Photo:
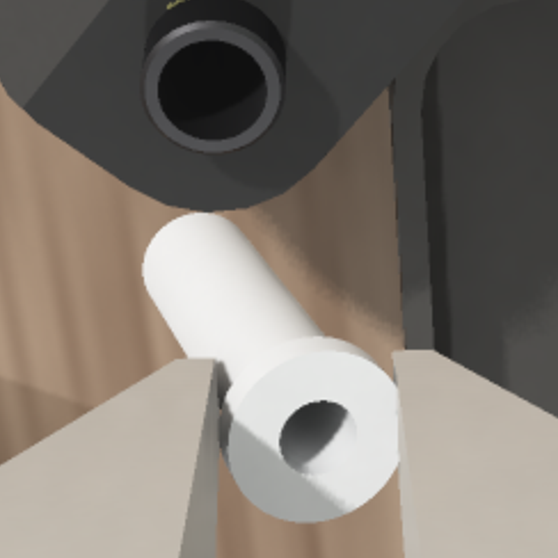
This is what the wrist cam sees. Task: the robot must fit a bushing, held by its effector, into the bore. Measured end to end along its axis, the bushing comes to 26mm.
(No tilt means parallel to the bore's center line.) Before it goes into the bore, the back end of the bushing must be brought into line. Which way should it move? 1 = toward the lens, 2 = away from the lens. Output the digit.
2
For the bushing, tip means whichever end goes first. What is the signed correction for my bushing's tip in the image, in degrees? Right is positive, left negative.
15°
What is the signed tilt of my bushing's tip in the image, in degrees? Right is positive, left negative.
-15°
